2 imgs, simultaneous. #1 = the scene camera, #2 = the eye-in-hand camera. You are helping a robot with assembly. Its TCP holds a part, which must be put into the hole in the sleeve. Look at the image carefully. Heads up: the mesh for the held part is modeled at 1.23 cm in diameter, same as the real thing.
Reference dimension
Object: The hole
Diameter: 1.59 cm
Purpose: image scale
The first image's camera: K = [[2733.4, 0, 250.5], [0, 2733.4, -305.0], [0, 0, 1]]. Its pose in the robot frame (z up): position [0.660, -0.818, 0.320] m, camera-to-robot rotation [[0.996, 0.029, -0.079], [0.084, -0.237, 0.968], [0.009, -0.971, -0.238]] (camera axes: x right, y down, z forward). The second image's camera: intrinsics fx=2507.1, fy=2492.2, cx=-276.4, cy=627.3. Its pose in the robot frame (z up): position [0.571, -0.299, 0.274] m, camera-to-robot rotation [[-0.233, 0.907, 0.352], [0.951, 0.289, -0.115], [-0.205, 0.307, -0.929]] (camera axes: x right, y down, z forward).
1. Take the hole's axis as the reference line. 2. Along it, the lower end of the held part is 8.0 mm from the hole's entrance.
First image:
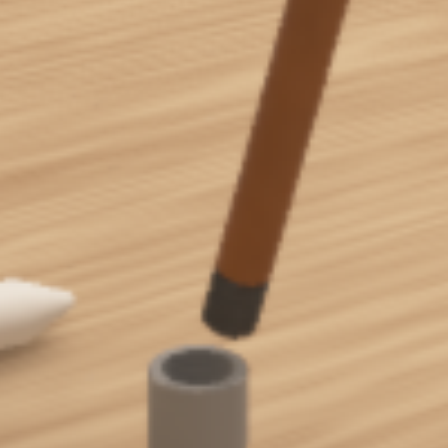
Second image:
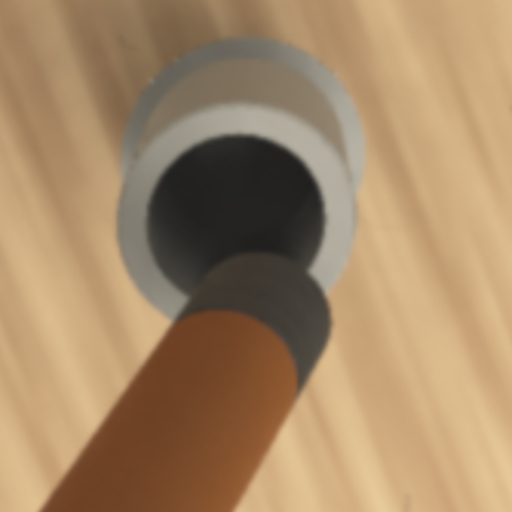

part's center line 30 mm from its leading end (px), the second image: (176, 452)
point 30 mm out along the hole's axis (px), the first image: (198, 236)
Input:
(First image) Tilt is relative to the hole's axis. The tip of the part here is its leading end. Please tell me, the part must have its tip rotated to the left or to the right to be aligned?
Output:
To the right.
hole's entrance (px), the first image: (198, 367)
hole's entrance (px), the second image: (235, 222)
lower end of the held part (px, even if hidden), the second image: (263, 315)
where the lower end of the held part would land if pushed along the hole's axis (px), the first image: (227, 358)
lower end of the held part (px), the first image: (228, 323)
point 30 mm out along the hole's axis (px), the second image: (229, 281)
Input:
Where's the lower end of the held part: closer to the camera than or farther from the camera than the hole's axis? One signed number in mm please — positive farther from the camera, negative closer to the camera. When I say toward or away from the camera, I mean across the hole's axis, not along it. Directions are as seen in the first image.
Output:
+4.0
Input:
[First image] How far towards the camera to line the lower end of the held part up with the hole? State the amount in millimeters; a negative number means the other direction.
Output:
+4.0
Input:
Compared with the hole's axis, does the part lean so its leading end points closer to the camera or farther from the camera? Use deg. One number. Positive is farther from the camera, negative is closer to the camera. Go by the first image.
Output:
+10
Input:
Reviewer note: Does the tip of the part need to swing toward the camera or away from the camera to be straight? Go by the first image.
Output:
The tip needs to swing 10° toward the camera.
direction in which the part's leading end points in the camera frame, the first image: [-0.22, 0.89, 0.40]
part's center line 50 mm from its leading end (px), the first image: (281, 129)
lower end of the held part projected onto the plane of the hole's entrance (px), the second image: (264, 298)
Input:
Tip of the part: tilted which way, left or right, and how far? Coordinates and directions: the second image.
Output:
12° to the right
